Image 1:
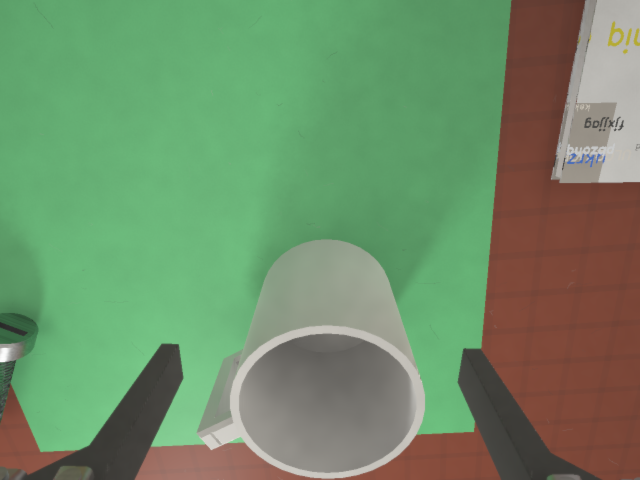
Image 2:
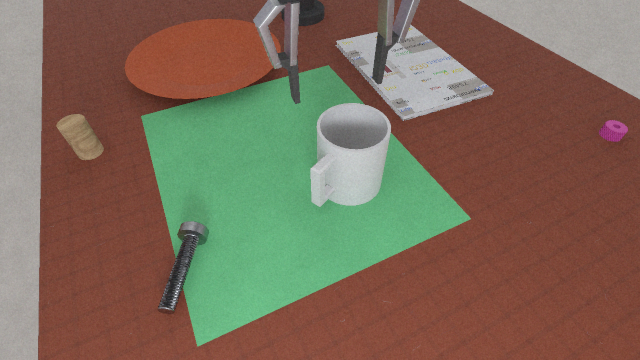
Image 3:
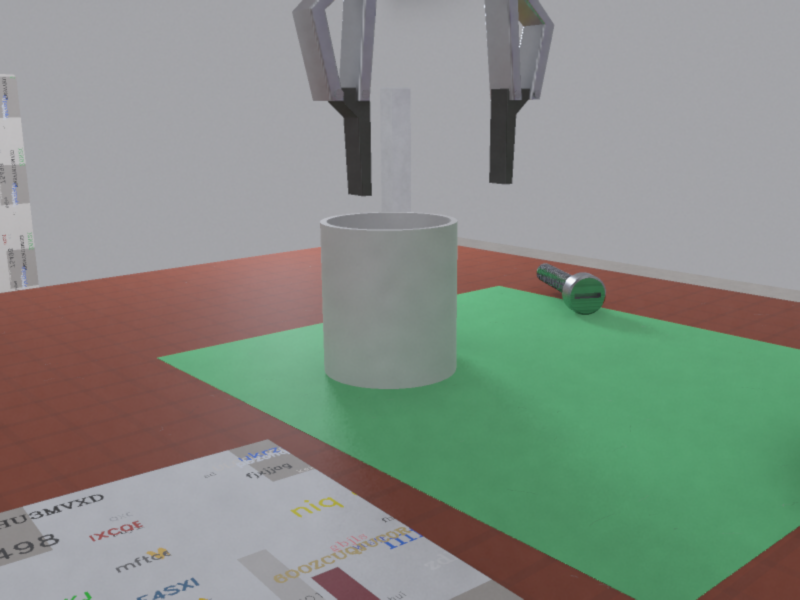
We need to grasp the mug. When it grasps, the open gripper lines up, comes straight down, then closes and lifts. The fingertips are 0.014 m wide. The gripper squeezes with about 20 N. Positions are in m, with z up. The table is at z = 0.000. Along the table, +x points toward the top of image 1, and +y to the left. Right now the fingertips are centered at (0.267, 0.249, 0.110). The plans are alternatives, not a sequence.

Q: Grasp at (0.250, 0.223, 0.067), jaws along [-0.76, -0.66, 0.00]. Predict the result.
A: It slips out as the fingers close.

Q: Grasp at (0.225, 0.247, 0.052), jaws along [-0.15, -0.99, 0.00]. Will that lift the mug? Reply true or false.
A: true

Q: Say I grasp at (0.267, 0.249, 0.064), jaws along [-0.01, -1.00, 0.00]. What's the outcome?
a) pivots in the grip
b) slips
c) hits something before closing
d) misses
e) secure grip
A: b
